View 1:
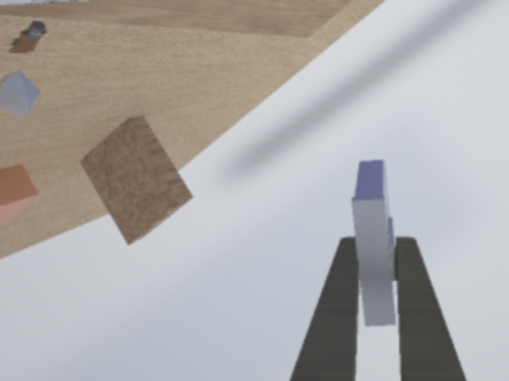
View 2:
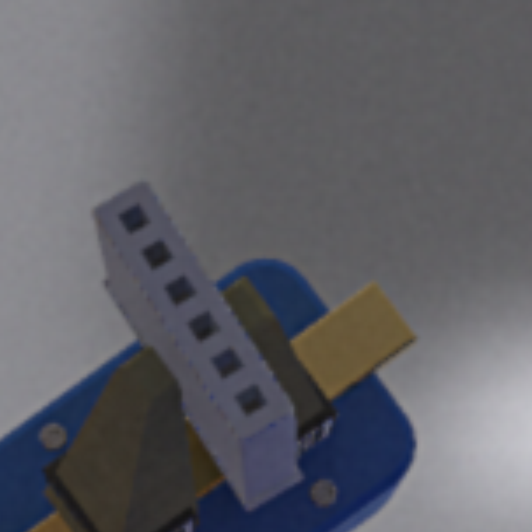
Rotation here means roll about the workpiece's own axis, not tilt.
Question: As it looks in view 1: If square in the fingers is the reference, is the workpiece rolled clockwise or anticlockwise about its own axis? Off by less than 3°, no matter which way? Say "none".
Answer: Anticlockwise
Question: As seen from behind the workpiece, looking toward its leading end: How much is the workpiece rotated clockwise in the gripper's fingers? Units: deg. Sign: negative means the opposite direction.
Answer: -5
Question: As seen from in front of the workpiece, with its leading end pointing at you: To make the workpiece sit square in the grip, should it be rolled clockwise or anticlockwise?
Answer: Anticlockwise
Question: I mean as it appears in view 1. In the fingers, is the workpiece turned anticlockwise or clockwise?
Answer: Anticlockwise
